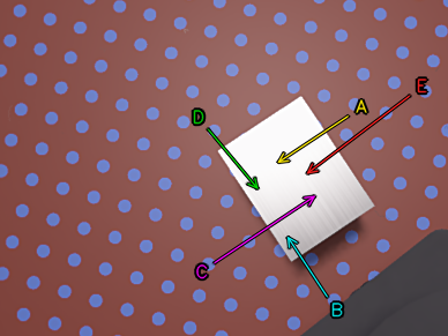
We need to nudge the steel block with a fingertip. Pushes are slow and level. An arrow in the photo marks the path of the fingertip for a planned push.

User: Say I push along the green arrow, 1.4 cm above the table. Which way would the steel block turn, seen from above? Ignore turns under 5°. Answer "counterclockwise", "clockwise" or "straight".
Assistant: counterclockwise
